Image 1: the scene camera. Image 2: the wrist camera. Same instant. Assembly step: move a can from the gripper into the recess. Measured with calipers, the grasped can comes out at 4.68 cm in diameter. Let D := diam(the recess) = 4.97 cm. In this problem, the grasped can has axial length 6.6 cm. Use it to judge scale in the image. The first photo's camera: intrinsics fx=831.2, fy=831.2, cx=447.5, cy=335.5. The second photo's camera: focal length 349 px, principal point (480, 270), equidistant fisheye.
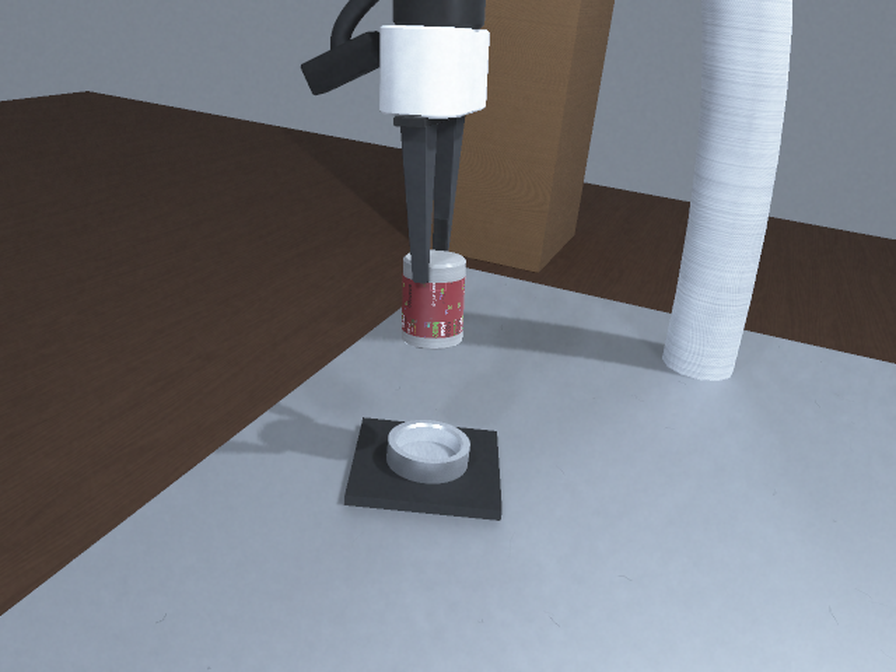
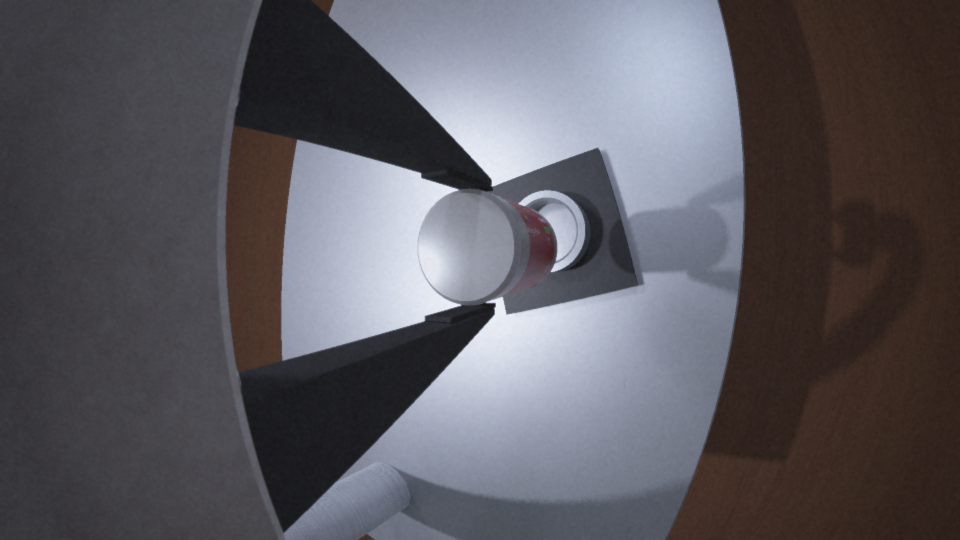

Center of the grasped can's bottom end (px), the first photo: (431, 340)
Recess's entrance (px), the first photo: (429, 440)
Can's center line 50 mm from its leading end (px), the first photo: (433, 277)
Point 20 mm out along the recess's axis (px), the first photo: (431, 418)
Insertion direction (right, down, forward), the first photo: [-0.10, 0.91, 0.40]
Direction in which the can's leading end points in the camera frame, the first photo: [-0.04, 0.94, 0.34]
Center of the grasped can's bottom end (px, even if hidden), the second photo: (518, 248)
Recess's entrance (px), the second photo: (545, 231)
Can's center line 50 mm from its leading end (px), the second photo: (479, 247)
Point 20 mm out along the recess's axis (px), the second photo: (535, 228)
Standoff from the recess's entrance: 77.1 mm
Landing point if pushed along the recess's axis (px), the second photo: (558, 254)
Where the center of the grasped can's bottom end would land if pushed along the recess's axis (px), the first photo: (422, 426)

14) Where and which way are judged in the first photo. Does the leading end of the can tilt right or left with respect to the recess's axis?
Right

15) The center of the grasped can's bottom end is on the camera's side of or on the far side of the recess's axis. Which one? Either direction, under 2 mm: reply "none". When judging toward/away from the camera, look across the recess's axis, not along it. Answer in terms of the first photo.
Far side

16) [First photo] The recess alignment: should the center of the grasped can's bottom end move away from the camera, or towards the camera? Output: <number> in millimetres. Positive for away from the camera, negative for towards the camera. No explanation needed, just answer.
-20.1

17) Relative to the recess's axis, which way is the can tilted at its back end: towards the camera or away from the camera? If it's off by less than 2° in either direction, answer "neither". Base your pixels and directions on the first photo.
Away

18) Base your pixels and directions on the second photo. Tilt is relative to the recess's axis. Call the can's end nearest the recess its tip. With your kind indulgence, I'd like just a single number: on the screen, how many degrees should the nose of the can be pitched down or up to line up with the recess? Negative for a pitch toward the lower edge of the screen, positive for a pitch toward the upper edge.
-2°

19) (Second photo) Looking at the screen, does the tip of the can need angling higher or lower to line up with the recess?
Lower

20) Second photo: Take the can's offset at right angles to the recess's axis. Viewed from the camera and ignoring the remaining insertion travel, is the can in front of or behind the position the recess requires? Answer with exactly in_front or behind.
in_front
